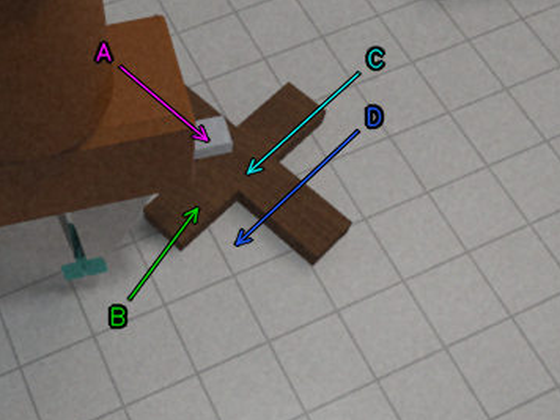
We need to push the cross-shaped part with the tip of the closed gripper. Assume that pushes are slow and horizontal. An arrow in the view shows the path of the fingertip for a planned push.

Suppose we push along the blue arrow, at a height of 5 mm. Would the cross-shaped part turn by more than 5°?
Yes.
